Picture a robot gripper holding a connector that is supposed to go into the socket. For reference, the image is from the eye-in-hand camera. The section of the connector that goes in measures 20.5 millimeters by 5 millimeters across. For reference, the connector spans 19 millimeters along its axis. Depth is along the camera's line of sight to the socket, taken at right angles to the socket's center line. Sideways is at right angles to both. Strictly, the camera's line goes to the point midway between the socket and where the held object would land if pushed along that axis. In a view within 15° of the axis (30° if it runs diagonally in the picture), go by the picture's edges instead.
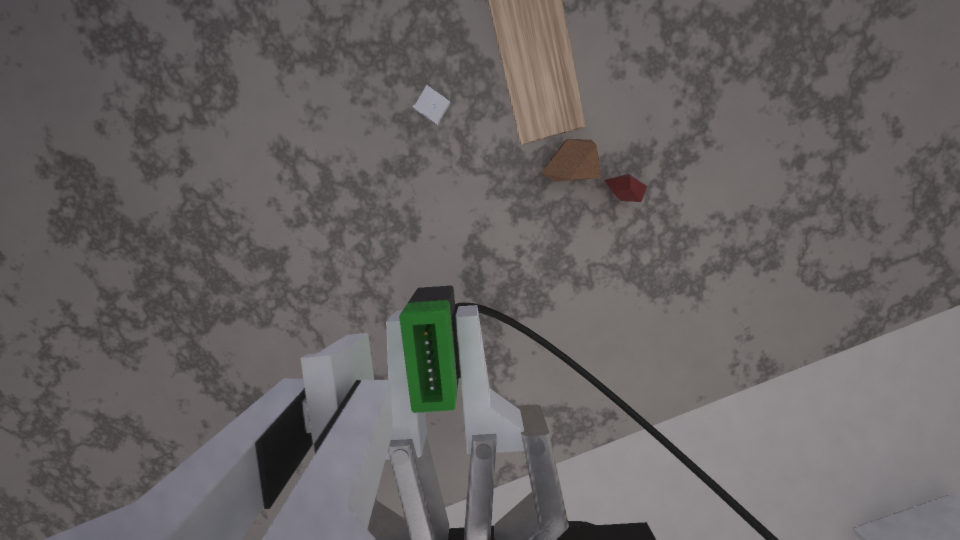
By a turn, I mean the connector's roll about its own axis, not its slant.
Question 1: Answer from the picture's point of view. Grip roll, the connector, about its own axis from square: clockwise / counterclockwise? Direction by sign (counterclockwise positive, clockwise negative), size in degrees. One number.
7

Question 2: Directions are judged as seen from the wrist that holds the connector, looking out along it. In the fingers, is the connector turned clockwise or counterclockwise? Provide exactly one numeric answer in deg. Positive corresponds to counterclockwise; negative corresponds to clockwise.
7
